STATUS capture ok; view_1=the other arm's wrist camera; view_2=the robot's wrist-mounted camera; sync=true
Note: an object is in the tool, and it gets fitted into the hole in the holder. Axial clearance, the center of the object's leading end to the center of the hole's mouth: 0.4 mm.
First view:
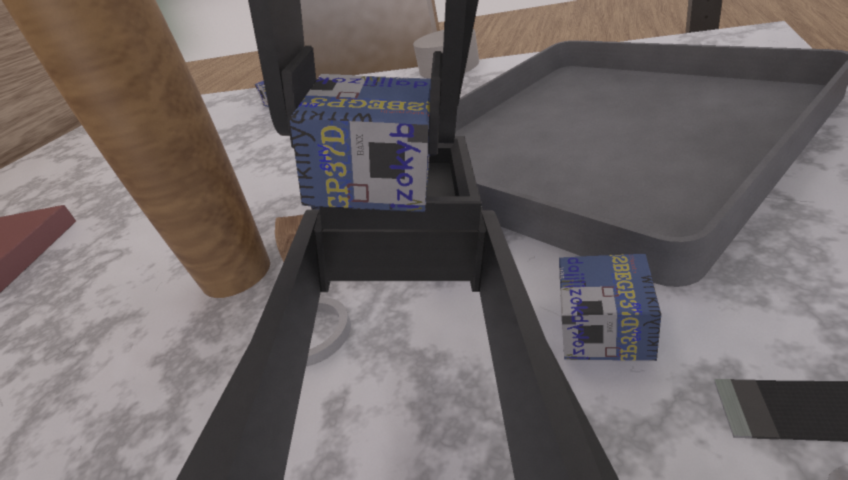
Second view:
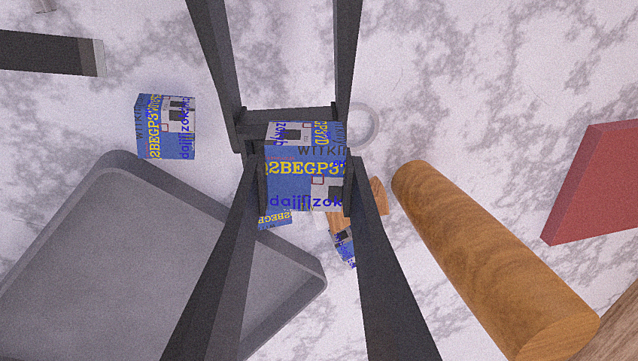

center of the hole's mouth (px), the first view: [401, 163]
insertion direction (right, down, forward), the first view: [-0.03, 0.81, 0.59]
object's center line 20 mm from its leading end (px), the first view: [368, 97]
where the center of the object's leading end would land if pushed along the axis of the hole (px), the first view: [371, 181]
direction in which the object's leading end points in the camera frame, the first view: [-0.03, 0.81, 0.59]
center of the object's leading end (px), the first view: [371, 180]
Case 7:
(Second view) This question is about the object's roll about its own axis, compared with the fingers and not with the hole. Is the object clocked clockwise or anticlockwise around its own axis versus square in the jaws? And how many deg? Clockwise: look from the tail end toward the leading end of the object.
0°
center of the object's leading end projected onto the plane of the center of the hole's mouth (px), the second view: [305, 151]
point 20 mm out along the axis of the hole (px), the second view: [287, 203]
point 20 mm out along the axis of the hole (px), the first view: [401, 85]
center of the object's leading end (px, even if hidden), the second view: [305, 152]
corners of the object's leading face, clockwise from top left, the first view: [328, 153], [427, 158], [422, 211], [304, 206]
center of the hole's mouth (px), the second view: [289, 173]
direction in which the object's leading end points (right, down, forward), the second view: [-0.02, -0.55, 0.84]
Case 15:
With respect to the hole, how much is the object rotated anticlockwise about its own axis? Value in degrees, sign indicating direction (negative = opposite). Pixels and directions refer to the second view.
-5
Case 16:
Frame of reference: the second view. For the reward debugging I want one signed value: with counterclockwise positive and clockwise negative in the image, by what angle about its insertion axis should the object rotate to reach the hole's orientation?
5°
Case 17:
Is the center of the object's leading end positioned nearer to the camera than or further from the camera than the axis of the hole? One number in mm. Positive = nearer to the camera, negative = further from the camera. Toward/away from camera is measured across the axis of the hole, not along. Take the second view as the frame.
+10.2
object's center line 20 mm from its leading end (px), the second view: [305, 180]
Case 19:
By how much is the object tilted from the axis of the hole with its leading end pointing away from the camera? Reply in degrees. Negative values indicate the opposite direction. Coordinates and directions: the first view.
0
